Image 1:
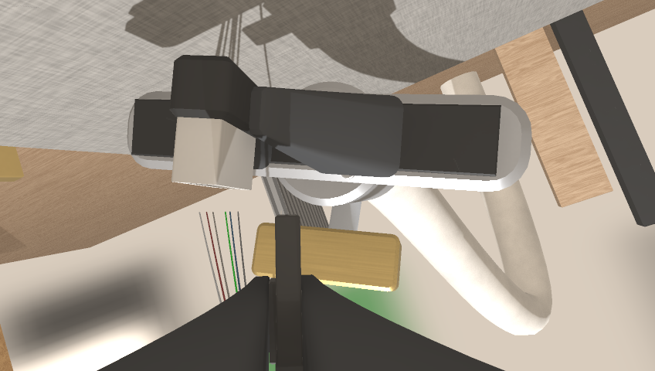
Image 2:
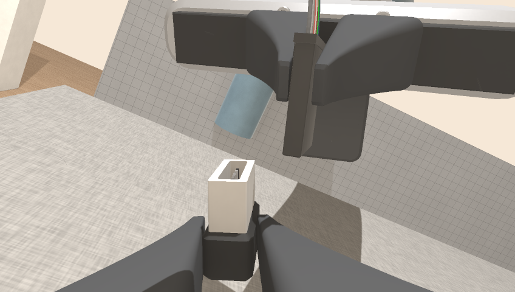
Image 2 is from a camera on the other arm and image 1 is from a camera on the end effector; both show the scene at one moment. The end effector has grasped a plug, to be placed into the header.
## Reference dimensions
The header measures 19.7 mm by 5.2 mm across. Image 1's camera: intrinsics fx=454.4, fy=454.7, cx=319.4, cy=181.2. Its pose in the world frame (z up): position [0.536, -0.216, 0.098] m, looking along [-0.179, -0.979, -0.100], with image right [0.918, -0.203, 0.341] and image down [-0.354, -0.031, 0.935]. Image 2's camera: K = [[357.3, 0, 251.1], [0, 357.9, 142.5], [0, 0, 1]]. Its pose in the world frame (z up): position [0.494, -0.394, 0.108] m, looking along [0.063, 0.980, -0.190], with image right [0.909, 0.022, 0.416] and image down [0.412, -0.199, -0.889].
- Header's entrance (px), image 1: [215, 186]
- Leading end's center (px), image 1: [287, 214]
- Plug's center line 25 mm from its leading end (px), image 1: [289, 343]
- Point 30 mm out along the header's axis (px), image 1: [203, 330]
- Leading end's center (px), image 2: [298, 150]
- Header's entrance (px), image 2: [234, 169]
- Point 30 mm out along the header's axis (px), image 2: [233, 49]
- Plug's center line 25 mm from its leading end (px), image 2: [310, 51]
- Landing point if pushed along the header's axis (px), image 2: [297, 167]
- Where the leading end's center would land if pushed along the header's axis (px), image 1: [288, 191]
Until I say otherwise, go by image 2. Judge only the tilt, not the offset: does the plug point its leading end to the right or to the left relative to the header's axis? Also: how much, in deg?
Left, 5.4°
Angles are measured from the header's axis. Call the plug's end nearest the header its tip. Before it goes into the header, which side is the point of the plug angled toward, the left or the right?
It's angled toward the left.
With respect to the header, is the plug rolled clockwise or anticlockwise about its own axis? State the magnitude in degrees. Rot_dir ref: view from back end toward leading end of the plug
Clockwise, 12.4°
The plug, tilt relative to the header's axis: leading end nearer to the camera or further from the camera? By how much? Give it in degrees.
Further, 0.6°
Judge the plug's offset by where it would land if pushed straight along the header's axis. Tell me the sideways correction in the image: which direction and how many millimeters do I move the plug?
Left, 17 mm
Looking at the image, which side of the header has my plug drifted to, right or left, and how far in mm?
Right, 17 mm
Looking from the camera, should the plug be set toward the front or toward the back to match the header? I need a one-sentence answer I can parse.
It should be set toward the front.
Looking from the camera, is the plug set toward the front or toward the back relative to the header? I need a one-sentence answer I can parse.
It is set toward the back.
